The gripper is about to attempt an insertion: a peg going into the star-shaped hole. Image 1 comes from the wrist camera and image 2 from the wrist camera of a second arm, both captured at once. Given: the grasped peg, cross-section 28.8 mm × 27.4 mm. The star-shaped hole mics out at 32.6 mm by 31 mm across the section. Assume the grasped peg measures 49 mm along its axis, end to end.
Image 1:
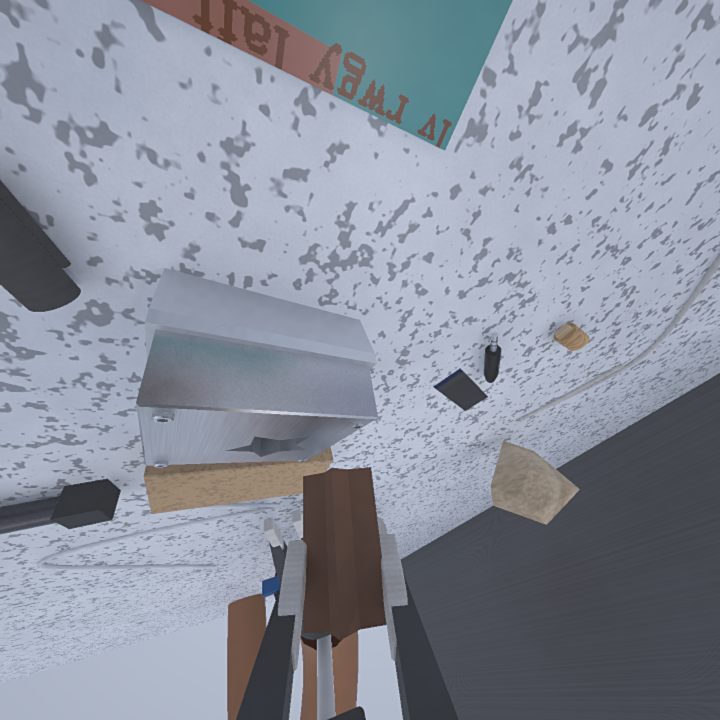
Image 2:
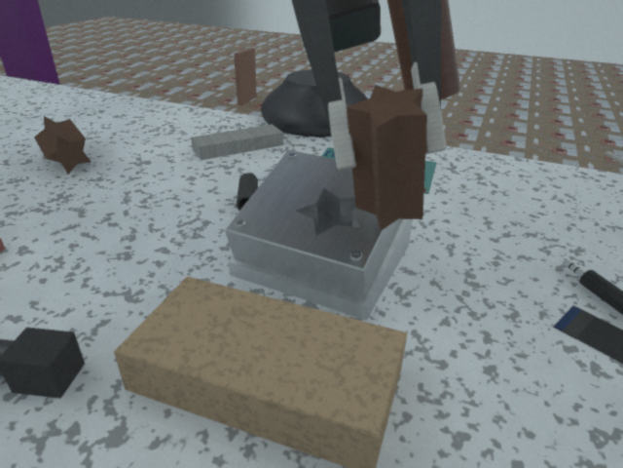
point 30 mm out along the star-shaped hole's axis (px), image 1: (270, 534)
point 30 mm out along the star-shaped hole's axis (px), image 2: (326, 159)
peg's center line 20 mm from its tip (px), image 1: (342, 527)
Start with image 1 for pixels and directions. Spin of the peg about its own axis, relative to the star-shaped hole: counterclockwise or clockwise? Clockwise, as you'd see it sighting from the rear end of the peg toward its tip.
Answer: counterclockwise
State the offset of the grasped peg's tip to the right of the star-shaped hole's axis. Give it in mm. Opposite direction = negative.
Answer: 26.6
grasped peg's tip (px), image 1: (339, 473)
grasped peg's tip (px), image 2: (391, 206)
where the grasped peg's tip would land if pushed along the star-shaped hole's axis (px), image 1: (336, 446)
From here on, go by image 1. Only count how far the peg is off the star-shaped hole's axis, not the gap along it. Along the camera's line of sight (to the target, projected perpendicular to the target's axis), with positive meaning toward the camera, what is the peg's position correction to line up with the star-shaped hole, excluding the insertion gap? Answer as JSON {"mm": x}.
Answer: {"mm": 10.5}
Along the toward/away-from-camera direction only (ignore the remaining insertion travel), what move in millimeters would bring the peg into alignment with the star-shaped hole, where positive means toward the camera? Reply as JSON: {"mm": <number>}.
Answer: {"mm": 10.5}
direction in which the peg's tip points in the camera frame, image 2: [0.14, 0.70, 0.70]
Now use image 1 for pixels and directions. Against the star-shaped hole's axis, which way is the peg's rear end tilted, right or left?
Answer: left
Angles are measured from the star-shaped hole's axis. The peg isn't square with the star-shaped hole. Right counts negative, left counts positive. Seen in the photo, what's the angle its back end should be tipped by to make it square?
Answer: -2°
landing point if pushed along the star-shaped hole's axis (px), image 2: (391, 225)
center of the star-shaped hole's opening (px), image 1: (272, 446)
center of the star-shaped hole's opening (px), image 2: (331, 211)
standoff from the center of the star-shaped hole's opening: 11.5 mm
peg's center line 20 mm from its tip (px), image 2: (390, 168)
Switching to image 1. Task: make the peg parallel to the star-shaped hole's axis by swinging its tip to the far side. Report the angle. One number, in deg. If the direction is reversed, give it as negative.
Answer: -1
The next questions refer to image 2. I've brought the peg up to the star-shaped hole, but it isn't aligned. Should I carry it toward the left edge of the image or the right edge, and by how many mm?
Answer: The left edge, 26.6 mm
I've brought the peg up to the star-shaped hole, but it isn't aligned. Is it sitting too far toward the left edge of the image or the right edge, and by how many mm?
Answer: The right edge, 26.6 mm
